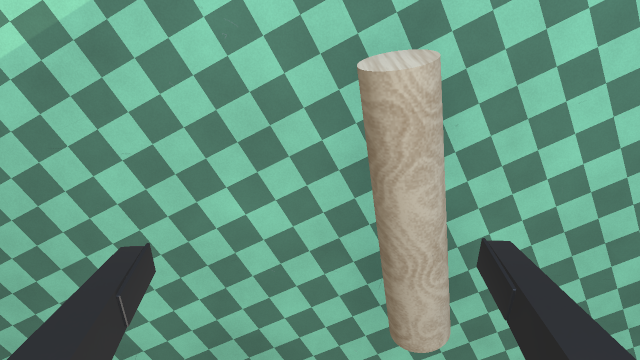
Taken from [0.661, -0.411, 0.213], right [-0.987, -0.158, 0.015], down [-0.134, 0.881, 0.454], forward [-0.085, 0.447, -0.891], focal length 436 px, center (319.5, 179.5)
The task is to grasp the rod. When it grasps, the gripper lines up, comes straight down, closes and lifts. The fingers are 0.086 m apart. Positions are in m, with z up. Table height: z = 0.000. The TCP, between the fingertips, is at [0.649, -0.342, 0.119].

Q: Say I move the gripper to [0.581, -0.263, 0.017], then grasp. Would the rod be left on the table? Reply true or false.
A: false
